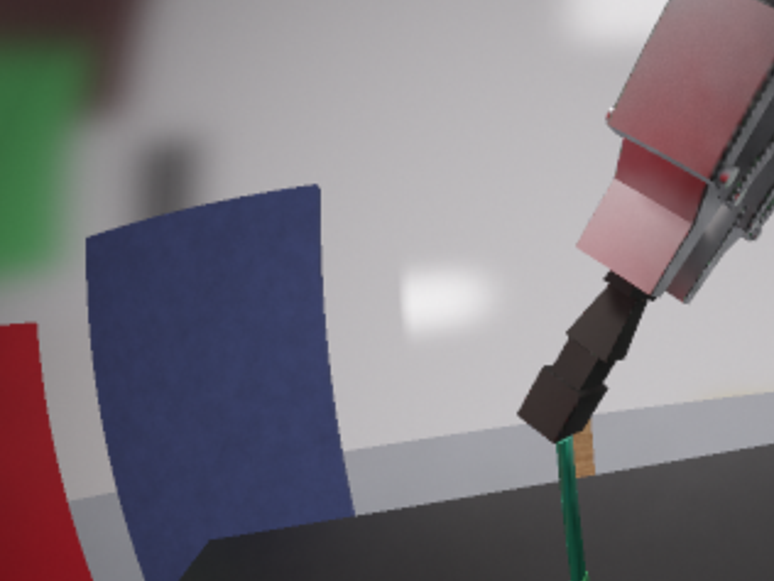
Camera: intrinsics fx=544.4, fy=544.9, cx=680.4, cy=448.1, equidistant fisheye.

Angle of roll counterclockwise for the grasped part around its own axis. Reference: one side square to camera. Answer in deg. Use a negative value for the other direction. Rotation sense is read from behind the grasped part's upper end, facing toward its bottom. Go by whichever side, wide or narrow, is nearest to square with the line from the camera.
-17.3
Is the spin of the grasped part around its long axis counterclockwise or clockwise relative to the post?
Clockwise
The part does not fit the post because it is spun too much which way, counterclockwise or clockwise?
clockwise
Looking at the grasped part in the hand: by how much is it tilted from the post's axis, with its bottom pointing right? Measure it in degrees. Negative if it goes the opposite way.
-32.4
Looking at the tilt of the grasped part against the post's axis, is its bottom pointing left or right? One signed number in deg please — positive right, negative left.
-32.4
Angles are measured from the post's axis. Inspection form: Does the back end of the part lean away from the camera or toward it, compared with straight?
The back end leans 14.2° toward the camera.
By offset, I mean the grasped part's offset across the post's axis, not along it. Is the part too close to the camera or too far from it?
Too close
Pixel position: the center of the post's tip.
[564, 437]
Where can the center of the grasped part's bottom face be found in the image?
[550, 423]
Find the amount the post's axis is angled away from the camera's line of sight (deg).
76.3°
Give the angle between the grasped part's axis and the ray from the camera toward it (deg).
67.6°
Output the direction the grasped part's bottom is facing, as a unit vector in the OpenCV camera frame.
[-0.54, 0.79, 0.30]
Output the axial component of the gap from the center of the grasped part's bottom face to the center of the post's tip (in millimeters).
10 mm
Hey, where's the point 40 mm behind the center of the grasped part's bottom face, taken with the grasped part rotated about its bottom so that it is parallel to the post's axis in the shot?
[540, 274]
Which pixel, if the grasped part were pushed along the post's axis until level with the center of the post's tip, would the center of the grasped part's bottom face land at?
[553, 458]
